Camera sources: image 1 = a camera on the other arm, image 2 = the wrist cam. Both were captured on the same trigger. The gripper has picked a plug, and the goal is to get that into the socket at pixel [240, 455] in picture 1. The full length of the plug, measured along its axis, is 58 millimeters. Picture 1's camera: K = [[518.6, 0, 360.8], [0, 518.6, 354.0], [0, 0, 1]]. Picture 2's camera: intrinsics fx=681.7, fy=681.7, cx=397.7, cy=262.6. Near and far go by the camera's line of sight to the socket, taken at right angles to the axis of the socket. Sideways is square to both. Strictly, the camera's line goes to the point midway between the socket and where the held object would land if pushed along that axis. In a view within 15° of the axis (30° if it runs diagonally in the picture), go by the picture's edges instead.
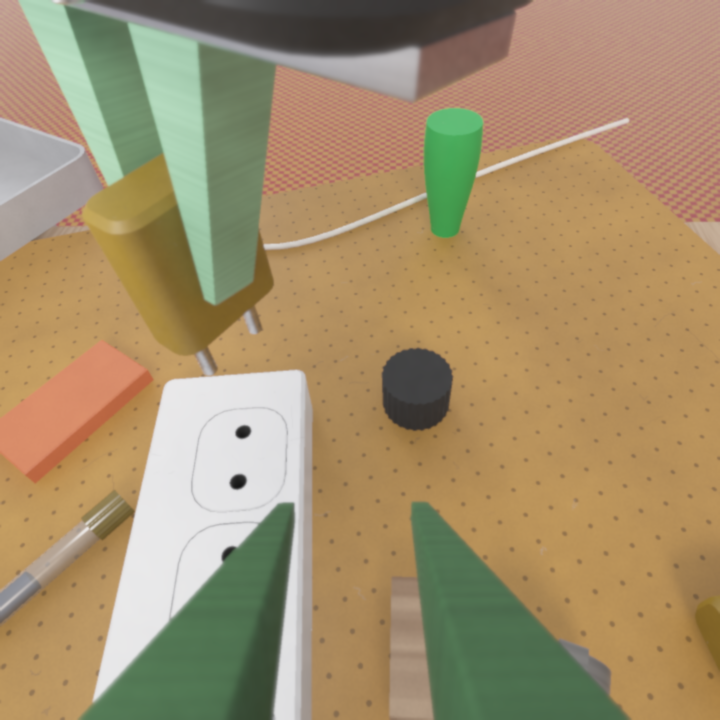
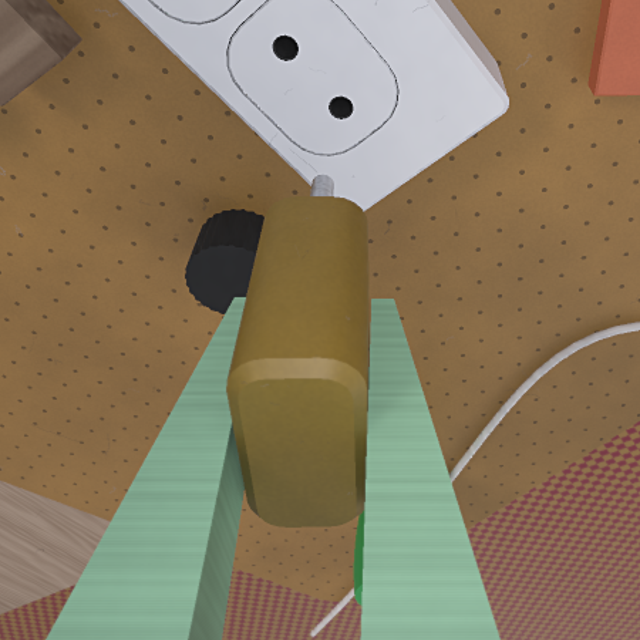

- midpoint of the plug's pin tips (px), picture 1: [234, 349]
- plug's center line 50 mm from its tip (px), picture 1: [174, 209]
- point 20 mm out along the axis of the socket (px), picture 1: [226, 425]
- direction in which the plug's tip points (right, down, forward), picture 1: [0.08, 0.63, 0.77]
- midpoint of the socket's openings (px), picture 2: [314, 78]
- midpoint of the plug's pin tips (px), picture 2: [325, 223]
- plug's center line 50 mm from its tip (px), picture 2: [306, 412]
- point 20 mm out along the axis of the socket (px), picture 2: [305, 116]
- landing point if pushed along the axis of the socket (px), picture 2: [337, 135]
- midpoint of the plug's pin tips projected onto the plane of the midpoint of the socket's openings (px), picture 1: [260, 418]
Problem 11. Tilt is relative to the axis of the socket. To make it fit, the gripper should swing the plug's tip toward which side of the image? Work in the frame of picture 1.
Left
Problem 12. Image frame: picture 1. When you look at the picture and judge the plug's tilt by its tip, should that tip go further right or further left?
The tip should go further left.
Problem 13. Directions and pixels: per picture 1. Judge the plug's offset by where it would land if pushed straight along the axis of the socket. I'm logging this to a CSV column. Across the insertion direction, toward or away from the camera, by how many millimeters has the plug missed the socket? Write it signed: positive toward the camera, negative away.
-11.0
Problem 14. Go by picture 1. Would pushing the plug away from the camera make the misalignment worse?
Yes
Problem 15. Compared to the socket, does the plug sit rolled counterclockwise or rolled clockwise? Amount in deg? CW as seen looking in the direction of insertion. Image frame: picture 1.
clockwise, 40 degrees
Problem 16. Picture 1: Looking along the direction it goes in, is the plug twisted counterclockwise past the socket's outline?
No.
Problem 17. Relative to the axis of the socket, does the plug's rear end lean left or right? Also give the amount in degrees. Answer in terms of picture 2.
right, 1 degree
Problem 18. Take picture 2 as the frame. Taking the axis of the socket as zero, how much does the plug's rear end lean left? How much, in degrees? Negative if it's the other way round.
-1
